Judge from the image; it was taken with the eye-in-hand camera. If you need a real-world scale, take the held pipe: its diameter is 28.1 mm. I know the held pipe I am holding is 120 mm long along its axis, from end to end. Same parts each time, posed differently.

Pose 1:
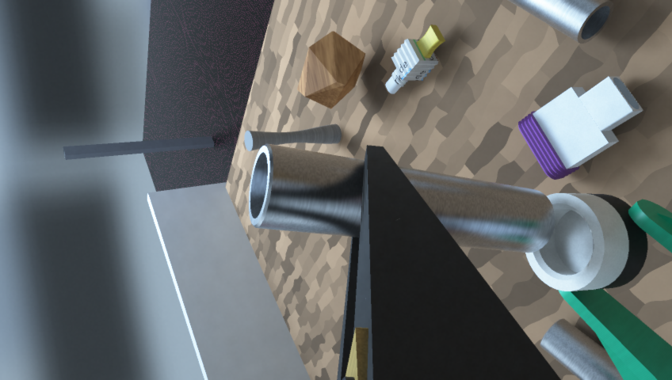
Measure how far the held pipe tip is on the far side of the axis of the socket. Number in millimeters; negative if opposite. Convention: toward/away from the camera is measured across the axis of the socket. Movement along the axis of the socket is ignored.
6.9
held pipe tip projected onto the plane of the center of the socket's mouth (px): (545, 220)
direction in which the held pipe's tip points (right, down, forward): [0.91, 0.13, 0.39]

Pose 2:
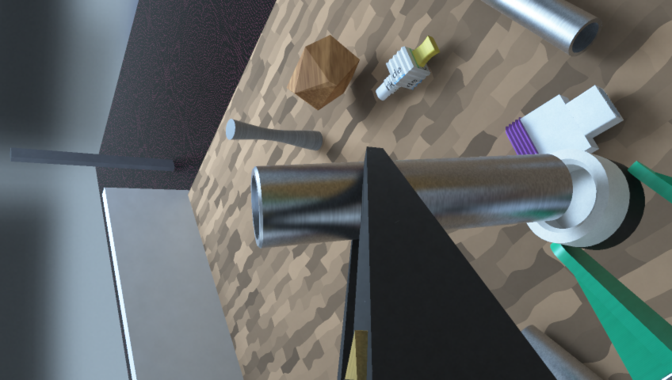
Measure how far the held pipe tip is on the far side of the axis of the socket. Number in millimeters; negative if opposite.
-2.2
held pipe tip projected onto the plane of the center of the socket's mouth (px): (566, 192)
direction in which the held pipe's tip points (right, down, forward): [0.96, -0.06, 0.28]

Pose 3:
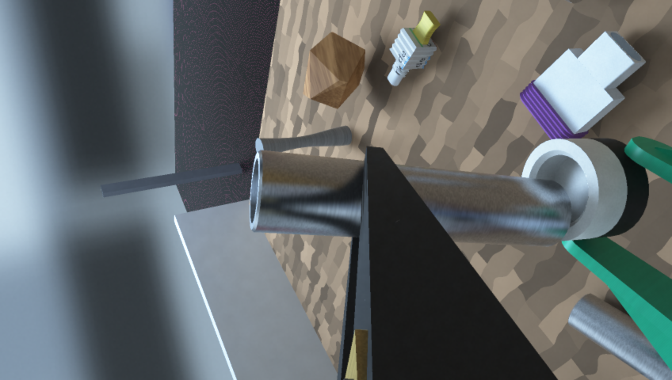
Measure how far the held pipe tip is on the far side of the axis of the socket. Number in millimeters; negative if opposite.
4.7
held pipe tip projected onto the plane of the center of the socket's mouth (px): (549, 212)
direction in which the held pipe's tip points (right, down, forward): [0.96, 0.08, 0.28]

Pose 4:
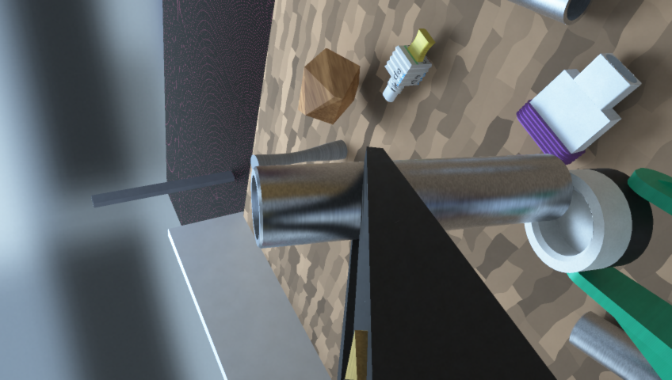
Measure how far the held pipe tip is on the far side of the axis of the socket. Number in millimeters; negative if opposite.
3.1
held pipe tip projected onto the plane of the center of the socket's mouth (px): (549, 186)
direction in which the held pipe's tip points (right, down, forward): [0.96, -0.06, 0.28]

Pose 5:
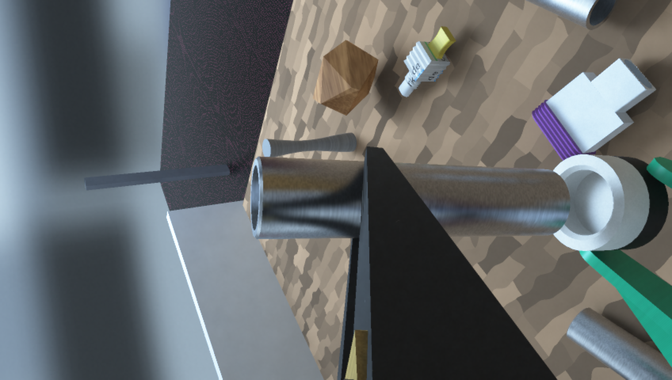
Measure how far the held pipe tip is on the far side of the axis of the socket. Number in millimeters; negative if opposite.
0.1
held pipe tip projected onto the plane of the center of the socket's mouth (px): (579, 202)
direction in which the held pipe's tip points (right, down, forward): [0.95, 0.02, 0.30]

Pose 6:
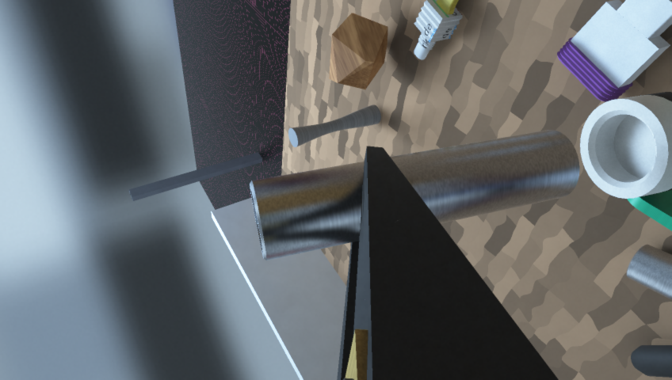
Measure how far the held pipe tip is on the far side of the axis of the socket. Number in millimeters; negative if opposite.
1.8
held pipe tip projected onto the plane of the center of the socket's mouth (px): (616, 152)
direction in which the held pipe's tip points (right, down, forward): [0.96, -0.18, 0.22]

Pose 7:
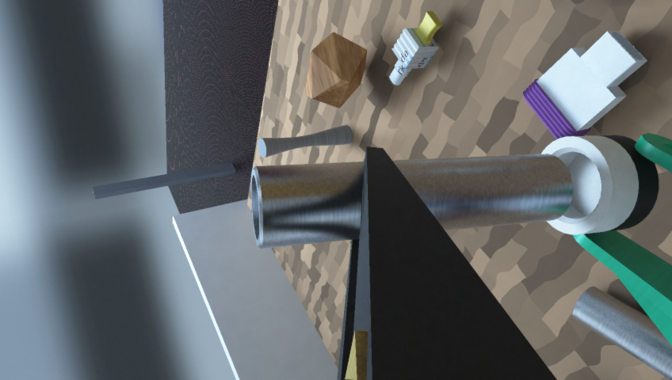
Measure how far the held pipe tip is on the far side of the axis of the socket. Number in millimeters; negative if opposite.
0.0
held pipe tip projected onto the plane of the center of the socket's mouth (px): (568, 185)
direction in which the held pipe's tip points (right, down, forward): [0.96, -0.06, 0.28]

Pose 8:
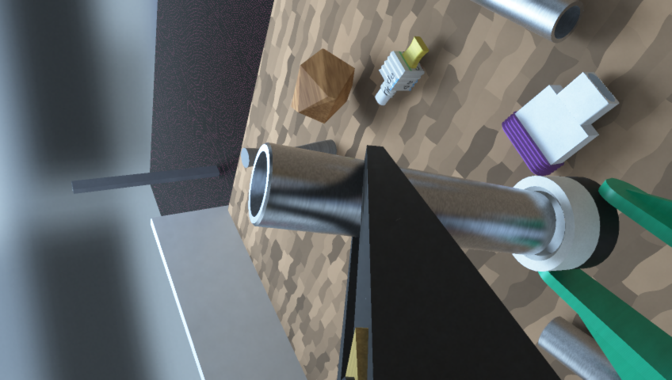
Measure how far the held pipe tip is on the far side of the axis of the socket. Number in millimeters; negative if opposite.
0.0
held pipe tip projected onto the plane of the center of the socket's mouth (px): (534, 222)
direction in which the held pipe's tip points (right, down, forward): [0.91, 0.14, 0.38]
